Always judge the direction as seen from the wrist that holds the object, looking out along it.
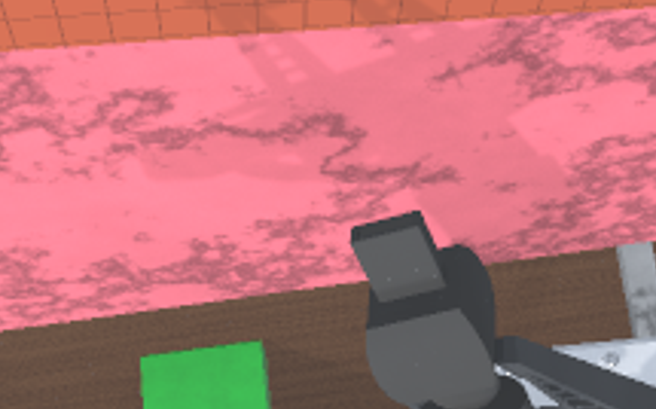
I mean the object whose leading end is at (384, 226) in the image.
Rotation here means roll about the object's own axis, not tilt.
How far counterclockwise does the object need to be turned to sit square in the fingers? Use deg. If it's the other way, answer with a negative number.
9
